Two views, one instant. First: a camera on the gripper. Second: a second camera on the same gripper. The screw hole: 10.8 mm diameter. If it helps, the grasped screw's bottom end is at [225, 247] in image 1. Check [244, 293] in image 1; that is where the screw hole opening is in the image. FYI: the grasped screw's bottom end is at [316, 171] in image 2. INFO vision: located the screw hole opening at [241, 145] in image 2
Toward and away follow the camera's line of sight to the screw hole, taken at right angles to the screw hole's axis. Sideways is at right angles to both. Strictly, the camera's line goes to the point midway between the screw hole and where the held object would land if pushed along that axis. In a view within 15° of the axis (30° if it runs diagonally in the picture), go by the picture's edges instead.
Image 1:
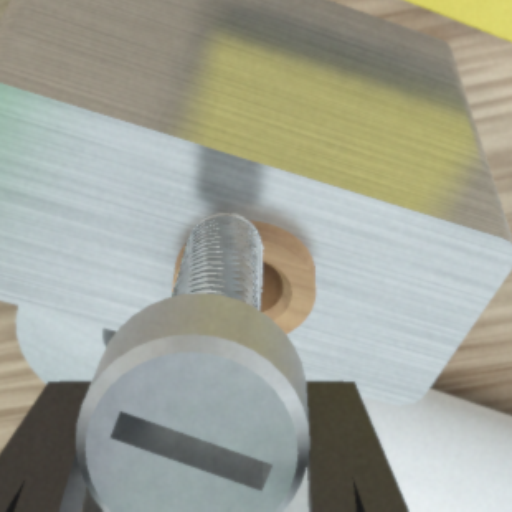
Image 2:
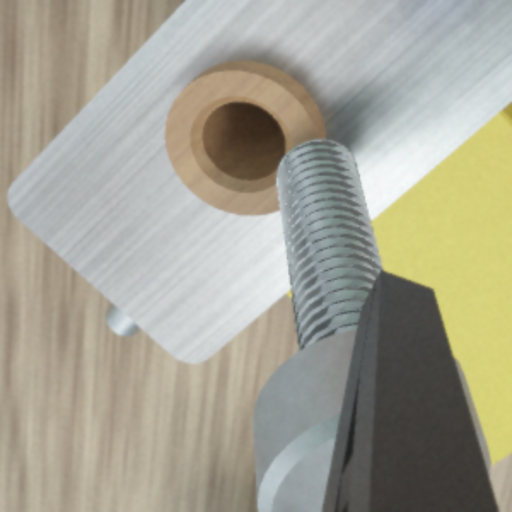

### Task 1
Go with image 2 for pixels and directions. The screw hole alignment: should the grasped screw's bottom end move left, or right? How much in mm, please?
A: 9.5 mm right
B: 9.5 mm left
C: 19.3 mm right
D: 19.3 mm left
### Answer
B

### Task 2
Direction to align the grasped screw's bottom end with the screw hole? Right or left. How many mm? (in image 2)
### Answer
Left, 9.5 mm

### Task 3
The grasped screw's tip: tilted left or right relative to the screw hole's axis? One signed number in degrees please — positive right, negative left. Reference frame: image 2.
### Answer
-21

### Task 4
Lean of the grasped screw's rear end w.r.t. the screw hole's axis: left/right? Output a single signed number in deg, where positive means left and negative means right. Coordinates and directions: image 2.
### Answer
-21
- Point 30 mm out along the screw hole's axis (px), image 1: [234, 493]
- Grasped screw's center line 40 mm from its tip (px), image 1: [198, 411]
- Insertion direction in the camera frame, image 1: [0.00, -0.51, 0.86]
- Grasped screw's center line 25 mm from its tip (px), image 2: [344, 315]
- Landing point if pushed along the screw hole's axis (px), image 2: [320, 164]
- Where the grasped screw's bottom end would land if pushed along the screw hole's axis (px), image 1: [225, 237]

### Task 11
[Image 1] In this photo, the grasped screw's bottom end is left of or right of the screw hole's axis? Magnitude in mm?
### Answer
Left, 2.9 mm
